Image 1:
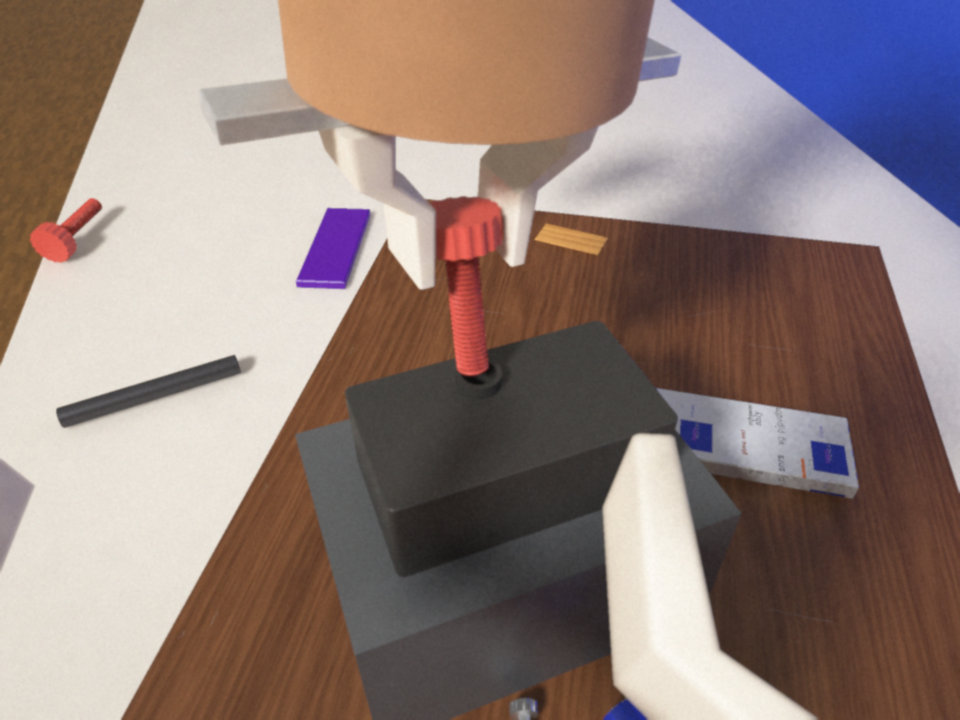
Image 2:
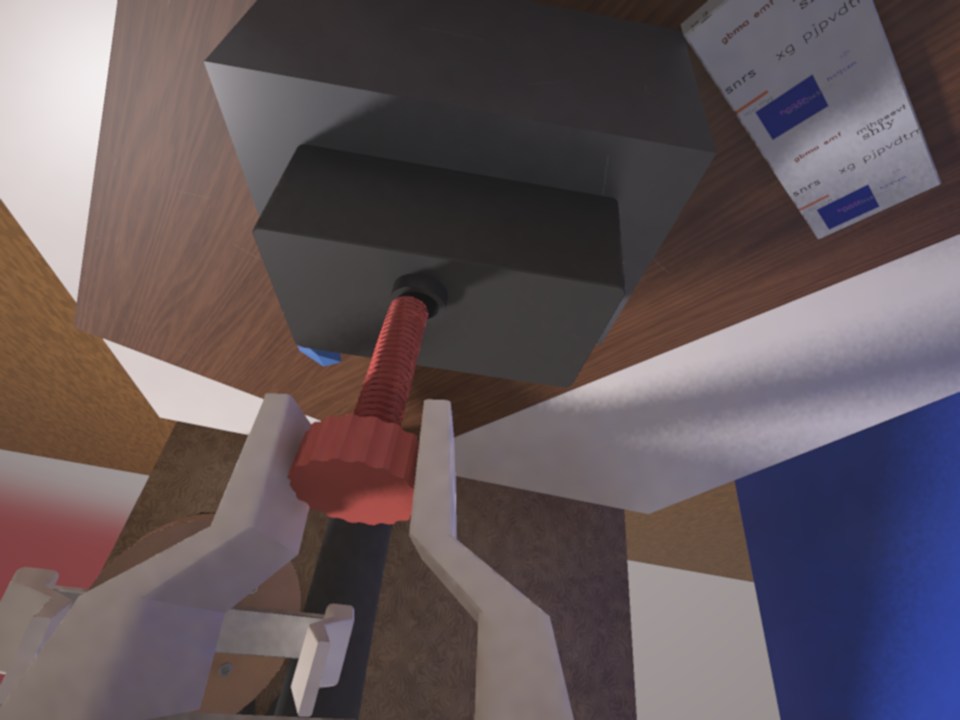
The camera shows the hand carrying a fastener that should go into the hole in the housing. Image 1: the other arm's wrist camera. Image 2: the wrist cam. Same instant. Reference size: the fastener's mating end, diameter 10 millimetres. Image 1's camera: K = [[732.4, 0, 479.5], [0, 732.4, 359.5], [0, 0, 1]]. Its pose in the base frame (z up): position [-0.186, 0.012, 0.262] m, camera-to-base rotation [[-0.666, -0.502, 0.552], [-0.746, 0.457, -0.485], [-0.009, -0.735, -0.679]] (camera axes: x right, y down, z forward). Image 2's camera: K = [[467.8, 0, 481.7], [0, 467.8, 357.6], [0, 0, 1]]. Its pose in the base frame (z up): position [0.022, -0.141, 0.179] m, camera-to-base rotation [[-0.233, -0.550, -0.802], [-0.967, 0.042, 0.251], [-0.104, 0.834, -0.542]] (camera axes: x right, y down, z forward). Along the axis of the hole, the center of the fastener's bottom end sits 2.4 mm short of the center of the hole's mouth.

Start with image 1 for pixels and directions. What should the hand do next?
Tilt the fastener's rear end 4° to the right and 10° nearer to the camera, pivoting on its leading end. Shift the fastener 2 mm to the right. Then guide it straight in.
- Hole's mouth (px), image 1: [478, 372]
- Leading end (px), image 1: [472, 366]
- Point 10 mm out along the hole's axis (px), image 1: [478, 348]
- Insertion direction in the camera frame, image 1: [0.01, 0.73, 0.68]
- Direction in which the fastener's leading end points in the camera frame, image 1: [0.08, 0.84, 0.54]
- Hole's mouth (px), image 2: [417, 305]
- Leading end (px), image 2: [409, 310]
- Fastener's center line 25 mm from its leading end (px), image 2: [387, 386]
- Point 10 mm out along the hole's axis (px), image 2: [410, 337]
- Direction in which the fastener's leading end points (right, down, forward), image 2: [0.08, -0.72, 0.69]
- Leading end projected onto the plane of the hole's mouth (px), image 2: [410, 303]
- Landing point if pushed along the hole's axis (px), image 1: [472, 372]

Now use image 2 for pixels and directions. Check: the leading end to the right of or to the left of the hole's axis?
Left
